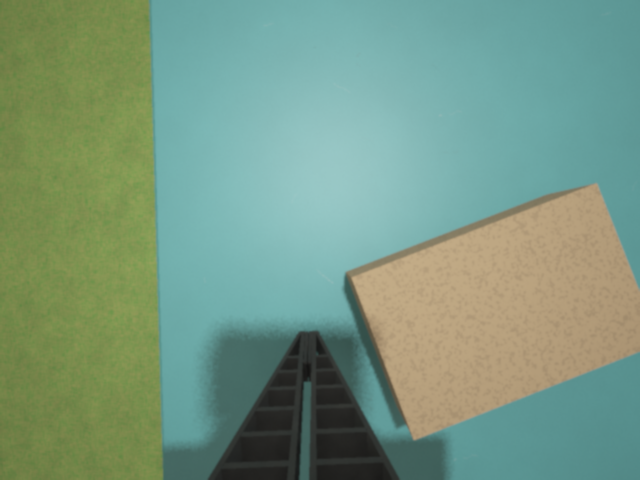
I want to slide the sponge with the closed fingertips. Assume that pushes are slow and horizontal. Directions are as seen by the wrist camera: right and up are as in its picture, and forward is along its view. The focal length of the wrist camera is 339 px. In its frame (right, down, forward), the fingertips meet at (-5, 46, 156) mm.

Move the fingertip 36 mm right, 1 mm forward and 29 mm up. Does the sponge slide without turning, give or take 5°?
No
